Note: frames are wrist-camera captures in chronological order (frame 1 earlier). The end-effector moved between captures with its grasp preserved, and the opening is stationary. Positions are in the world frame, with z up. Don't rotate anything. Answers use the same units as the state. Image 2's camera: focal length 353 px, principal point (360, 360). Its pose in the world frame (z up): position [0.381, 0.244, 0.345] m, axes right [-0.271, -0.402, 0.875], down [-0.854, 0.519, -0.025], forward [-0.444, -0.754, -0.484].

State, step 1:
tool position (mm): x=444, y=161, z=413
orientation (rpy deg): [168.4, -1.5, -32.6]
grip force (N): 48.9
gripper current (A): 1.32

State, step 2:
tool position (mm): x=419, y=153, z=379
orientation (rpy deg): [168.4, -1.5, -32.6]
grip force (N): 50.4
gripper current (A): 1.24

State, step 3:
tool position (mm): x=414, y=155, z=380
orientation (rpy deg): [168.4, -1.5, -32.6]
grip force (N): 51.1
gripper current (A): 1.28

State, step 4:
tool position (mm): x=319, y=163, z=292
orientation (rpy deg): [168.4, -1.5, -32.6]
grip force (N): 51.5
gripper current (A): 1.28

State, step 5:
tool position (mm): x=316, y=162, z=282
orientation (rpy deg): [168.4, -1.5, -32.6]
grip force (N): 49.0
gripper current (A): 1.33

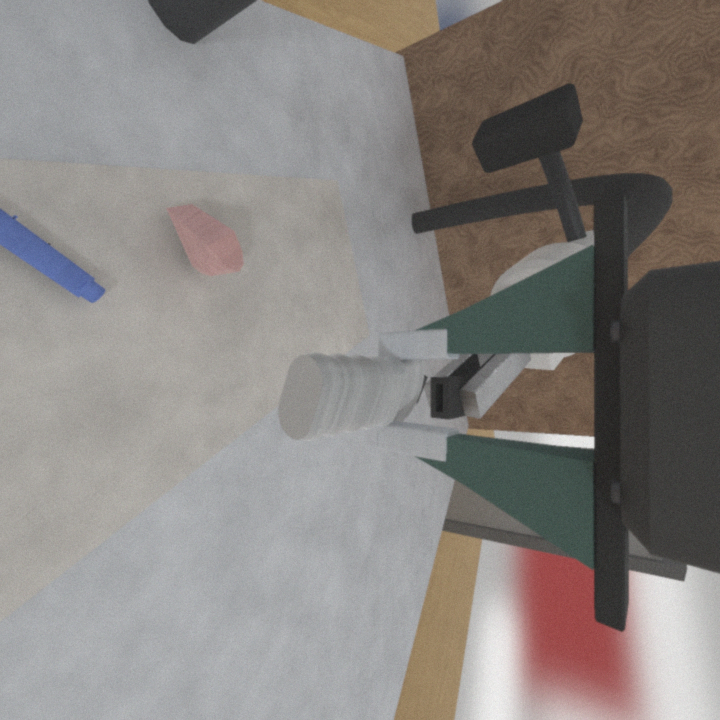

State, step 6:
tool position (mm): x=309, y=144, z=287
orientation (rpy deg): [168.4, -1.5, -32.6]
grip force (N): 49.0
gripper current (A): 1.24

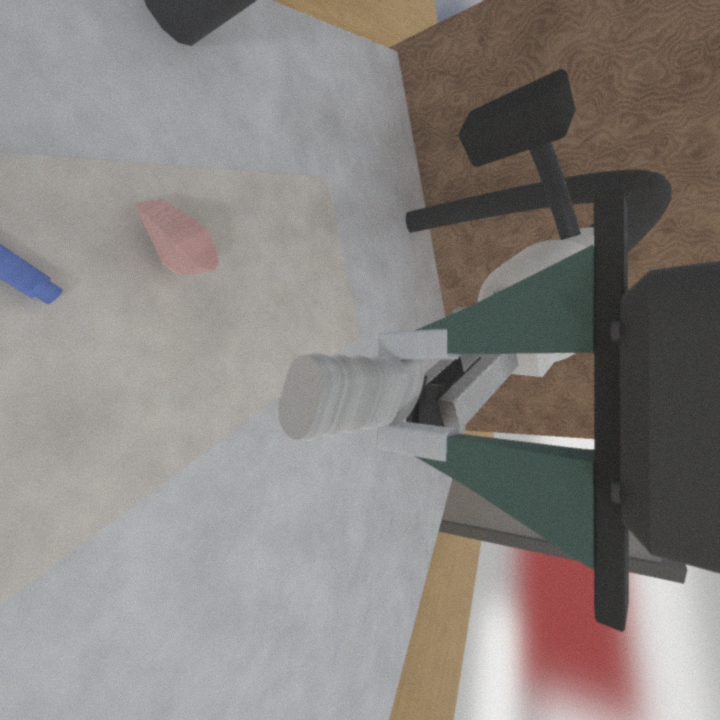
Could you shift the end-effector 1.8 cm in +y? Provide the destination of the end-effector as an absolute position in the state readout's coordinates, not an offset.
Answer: x=309, y=162, z=287
